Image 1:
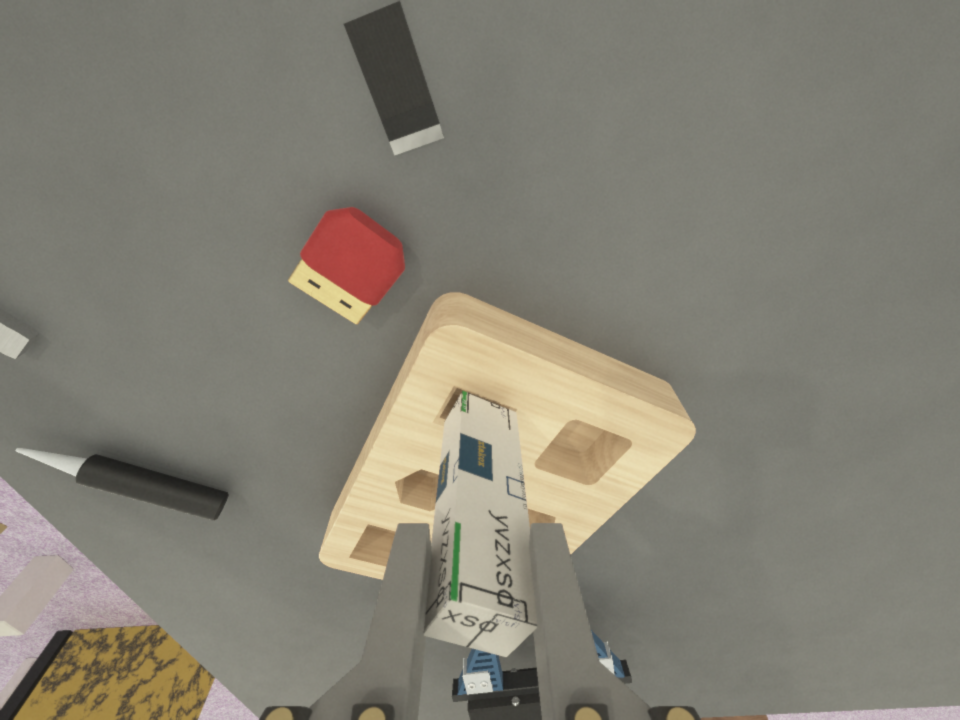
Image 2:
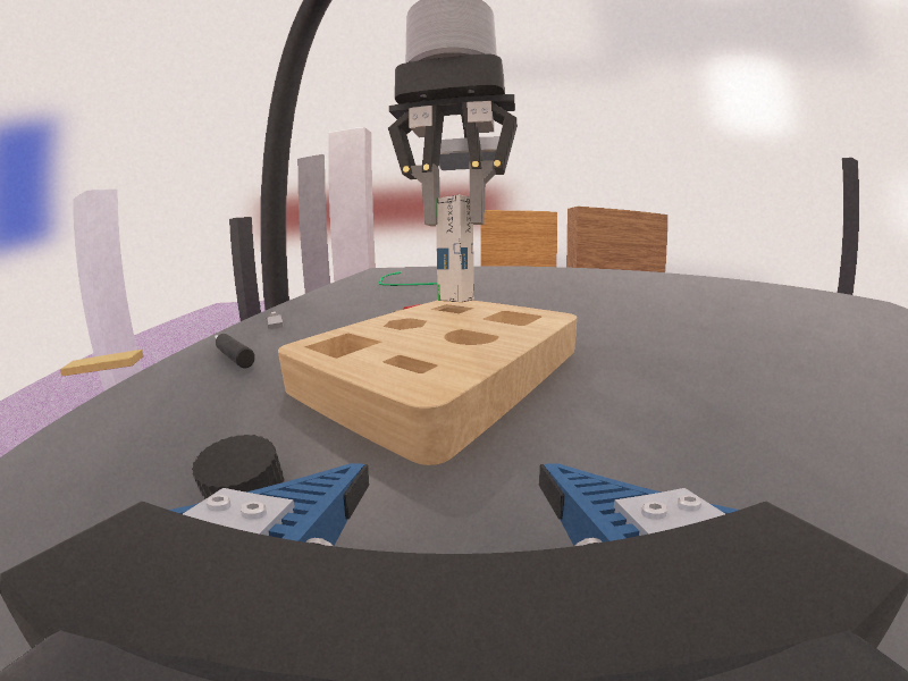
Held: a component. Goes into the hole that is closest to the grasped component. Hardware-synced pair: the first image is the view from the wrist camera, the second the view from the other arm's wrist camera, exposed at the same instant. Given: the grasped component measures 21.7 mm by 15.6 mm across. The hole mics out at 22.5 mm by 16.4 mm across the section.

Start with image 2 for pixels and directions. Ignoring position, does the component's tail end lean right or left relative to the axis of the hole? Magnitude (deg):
0°
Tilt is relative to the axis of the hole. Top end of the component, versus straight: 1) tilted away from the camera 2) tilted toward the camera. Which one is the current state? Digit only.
1
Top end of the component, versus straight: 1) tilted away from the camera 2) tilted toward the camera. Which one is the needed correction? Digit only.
2
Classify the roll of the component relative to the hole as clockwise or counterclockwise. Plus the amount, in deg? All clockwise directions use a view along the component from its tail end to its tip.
0°
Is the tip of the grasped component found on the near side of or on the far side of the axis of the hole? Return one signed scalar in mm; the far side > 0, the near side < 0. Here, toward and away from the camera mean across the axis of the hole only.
+4.1
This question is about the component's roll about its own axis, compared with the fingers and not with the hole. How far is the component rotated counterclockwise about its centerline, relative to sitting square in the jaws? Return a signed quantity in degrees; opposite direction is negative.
-27
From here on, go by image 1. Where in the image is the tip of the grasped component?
(480, 416)
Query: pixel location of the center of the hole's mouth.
(474, 415)
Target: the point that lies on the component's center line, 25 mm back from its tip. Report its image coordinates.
(480, 465)
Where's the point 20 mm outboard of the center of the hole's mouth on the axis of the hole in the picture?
(474, 455)
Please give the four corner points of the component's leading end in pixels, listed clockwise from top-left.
(462, 389), (516, 411), (496, 441), (444, 421)
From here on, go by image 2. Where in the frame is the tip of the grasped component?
(456, 300)
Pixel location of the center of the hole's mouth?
(452, 308)
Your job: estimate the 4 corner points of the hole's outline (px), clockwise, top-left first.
(433, 309), (446, 305), (471, 308), (458, 312)
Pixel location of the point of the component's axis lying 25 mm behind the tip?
(455, 266)
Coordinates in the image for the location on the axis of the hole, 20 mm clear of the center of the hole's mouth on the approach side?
(451, 281)
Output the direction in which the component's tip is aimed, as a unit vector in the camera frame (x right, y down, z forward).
[0.02, 0.97, 0.23]
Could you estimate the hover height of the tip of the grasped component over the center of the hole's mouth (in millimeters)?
5.3
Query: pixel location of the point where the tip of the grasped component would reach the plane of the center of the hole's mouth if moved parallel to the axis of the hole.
(456, 307)
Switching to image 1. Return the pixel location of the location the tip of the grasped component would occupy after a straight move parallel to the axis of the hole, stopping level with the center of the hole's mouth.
(480, 406)
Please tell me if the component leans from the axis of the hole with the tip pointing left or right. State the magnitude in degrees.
1° right
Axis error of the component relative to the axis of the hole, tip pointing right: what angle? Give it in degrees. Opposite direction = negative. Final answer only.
+1
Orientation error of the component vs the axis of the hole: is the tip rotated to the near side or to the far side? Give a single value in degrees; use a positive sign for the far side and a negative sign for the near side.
+4
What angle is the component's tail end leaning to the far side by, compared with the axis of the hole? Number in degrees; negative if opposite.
-4
